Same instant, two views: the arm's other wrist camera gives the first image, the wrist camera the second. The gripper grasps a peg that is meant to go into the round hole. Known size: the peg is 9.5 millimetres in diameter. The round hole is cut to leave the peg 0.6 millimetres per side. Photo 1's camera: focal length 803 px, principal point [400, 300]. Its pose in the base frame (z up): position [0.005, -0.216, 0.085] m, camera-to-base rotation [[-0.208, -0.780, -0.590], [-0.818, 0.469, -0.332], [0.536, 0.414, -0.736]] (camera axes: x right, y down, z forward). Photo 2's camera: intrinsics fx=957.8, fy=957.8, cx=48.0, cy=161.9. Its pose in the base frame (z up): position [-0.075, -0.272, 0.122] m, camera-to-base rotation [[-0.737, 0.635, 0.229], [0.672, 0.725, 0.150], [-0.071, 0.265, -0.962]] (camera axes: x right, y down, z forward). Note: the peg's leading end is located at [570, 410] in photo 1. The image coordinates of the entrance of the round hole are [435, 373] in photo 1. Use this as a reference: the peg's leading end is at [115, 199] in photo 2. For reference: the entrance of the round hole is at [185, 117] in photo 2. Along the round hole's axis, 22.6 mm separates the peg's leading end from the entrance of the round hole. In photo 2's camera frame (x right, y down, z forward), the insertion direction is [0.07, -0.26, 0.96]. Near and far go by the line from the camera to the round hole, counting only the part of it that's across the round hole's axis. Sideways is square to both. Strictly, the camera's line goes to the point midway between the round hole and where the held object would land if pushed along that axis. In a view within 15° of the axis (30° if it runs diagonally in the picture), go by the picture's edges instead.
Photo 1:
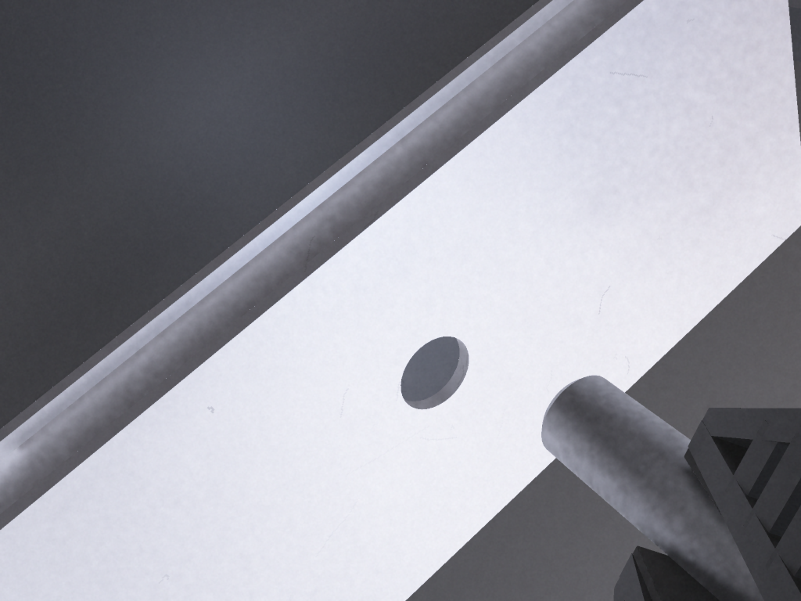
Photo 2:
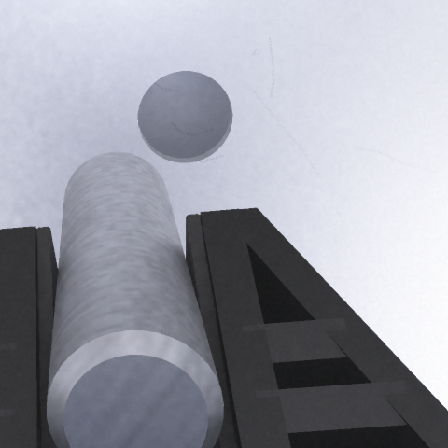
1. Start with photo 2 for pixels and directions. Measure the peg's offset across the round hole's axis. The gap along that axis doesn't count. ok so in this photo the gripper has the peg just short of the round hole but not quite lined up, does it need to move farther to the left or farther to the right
farther to the right
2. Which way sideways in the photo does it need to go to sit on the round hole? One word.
right
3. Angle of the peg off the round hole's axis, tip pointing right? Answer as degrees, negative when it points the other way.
-2
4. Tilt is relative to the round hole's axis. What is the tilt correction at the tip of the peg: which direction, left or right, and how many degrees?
Right, 2°
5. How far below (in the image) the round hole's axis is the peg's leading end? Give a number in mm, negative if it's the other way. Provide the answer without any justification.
2.7
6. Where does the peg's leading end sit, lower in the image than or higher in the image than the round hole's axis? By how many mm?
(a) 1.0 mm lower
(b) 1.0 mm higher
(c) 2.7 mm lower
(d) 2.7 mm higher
c
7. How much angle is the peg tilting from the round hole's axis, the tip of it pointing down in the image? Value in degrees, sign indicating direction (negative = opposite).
0
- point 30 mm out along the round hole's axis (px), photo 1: [603, 515]
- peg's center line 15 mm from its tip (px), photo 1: [683, 499]
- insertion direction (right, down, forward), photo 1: [-0.54, -0.41, 0.74]
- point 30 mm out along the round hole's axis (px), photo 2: [208, 196]
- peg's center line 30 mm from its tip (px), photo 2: [128, 343]
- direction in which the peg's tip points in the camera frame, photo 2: [0.04, -0.26, 0.96]
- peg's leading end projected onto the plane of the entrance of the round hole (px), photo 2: [116, 139]
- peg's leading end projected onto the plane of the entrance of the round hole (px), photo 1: [445, 316]
